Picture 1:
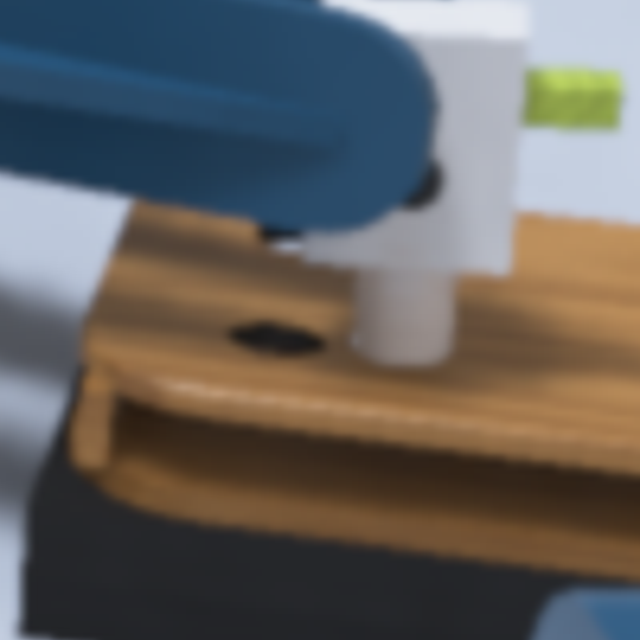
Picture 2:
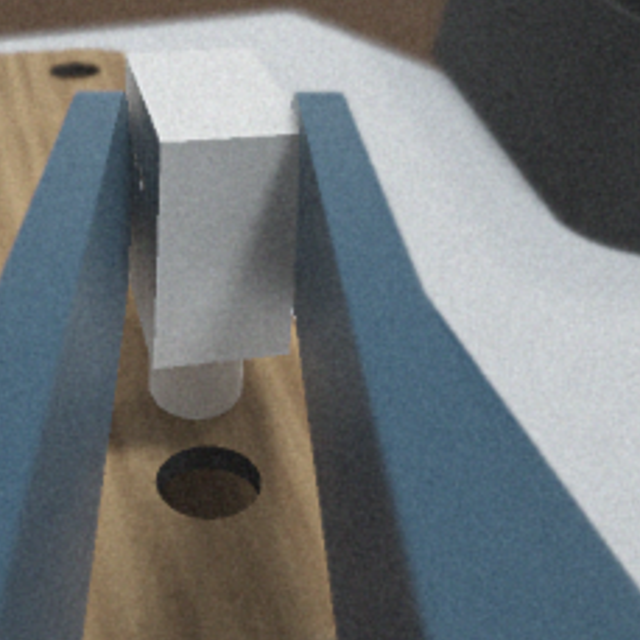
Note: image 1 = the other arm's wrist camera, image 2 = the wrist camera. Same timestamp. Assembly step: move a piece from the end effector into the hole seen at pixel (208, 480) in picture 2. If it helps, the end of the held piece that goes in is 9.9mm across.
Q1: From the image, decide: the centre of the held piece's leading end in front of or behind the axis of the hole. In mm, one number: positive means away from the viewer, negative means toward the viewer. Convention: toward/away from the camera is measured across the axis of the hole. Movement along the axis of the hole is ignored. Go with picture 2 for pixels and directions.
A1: +12.8
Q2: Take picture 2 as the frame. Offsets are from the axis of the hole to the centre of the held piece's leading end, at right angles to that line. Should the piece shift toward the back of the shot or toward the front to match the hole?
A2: Toward the front
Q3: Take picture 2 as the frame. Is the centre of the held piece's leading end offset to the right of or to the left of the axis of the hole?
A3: Left
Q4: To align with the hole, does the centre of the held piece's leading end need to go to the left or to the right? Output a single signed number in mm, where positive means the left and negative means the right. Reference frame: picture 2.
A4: -1.5
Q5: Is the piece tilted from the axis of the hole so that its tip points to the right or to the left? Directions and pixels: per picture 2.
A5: Left
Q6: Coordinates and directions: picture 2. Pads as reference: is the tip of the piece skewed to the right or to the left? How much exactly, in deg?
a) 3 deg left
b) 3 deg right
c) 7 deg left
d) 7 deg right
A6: a
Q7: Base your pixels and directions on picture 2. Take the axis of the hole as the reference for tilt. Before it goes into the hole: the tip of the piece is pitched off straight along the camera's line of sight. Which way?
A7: Away from the lens
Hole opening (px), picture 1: (276, 338)
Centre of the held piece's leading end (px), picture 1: (401, 348)
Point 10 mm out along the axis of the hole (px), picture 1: (287, 247)
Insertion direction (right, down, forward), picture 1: [-0.06, 0.92, 0.38]
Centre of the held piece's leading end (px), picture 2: (195, 388)
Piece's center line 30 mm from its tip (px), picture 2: (207, 136)
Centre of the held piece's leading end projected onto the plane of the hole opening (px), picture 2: (195, 398)
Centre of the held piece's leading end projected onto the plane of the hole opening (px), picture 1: (400, 359)
